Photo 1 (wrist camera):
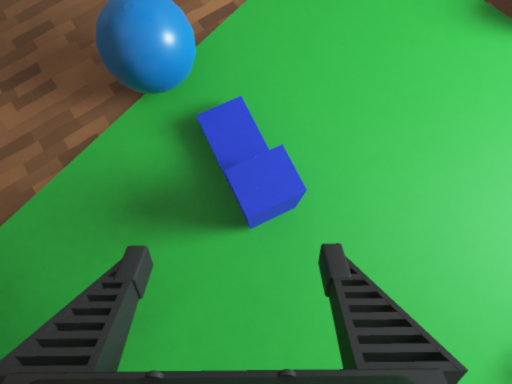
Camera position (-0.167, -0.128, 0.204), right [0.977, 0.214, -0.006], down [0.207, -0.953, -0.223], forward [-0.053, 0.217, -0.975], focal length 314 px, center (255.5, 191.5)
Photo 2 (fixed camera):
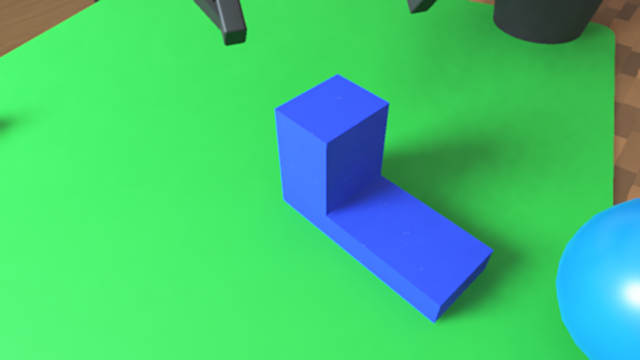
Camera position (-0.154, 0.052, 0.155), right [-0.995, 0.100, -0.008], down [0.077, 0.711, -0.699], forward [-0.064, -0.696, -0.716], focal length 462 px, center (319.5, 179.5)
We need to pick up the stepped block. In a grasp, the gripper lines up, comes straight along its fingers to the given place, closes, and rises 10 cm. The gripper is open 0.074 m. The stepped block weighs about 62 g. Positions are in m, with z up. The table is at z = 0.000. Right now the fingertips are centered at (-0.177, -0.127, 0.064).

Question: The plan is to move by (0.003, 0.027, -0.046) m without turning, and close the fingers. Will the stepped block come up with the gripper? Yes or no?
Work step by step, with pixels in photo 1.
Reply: Open fingertips: (194, 214) and (317, 213)
Their height above the table: 0.018 m
Way in: clear.
The fingers overlap it by 0.014 m from their tips.
They meet a corner or a slope.
That's too steep for friction to hold.
Answer: No

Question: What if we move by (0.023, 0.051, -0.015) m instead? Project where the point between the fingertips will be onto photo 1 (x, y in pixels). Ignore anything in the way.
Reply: (303, 167)

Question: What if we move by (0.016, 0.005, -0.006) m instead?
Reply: (272, 251)

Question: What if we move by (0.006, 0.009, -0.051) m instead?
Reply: (254, 243)

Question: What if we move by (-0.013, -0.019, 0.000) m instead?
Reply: (196, 291)

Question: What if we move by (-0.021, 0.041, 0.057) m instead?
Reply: (183, 94)

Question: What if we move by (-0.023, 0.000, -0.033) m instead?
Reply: (198, 246)

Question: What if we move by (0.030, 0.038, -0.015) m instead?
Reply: (312, 193)
